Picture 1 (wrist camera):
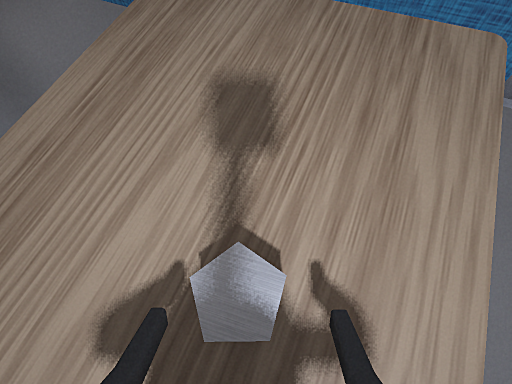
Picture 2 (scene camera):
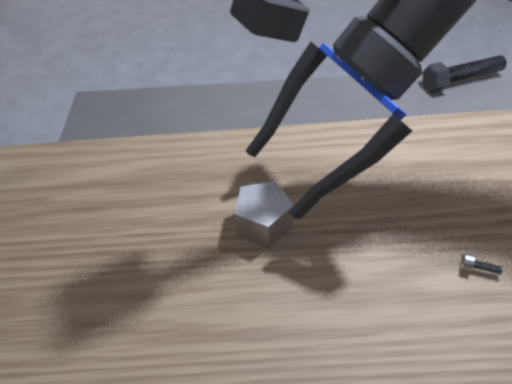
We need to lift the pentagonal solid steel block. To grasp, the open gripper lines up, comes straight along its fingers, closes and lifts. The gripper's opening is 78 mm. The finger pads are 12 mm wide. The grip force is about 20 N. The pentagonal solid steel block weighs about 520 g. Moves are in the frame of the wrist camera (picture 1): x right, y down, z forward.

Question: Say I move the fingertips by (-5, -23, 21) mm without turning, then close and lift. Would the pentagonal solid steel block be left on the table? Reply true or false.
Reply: true

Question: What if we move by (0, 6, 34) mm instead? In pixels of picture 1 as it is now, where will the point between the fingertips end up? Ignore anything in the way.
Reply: (248, 301)

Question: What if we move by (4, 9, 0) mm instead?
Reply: (254, 336)

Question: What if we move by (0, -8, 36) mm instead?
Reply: (249, 277)

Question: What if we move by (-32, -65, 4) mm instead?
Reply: (182, 181)

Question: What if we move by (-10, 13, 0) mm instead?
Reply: (226, 345)
